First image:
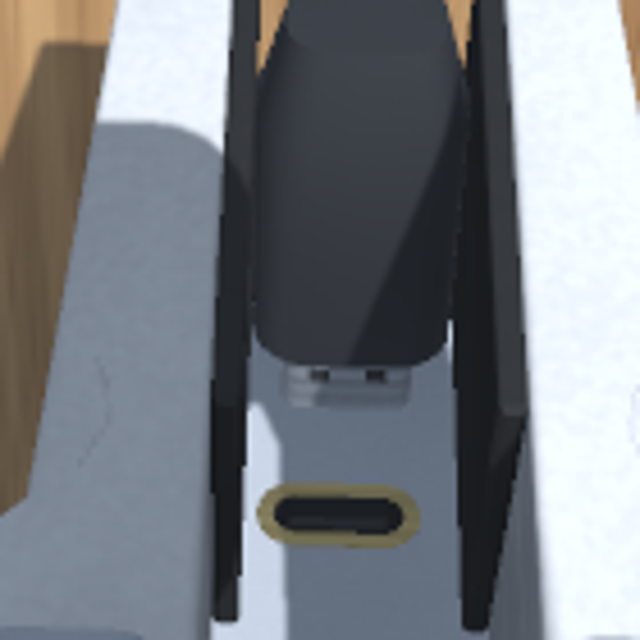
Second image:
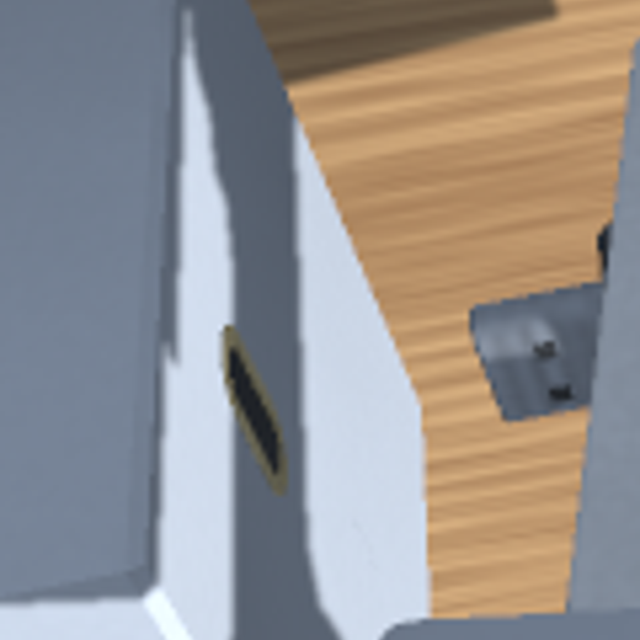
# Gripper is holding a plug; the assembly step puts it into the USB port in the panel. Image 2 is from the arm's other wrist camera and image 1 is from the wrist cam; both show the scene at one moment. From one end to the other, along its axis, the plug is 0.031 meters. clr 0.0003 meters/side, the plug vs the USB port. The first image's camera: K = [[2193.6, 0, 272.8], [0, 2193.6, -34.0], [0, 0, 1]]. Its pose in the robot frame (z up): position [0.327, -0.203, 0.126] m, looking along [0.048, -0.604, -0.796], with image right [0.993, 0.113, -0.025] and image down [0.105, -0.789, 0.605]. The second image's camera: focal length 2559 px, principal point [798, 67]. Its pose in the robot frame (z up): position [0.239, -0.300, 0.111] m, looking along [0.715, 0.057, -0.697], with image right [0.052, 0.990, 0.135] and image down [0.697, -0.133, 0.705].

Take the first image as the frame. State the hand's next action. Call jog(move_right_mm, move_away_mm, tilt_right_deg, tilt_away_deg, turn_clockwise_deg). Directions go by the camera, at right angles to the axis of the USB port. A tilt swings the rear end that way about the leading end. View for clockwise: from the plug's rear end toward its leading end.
jog(0.0, 0.1, 0, 0, 0)

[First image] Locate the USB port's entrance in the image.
[338, 515]

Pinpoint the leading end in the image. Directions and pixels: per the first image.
[345, 396]

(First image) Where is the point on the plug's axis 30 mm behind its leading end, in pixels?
[366, 36]

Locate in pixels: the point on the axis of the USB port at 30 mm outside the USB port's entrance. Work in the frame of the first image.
[357, 191]

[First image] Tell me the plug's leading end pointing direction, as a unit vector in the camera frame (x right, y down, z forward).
[-0.02, 0.80, 0.61]

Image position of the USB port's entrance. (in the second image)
[254, 411]

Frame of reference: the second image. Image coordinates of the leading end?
[487, 366]

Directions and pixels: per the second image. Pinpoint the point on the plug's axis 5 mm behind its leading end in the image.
[583, 346]

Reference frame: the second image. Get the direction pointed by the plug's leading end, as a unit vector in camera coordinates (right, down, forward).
[-0.98, 0.20, 0.01]

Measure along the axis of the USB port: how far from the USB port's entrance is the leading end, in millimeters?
12.0 mm

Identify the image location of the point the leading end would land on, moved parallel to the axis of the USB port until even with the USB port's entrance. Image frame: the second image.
[254, 412]

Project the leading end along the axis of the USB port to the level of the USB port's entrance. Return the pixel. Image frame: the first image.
[338, 515]
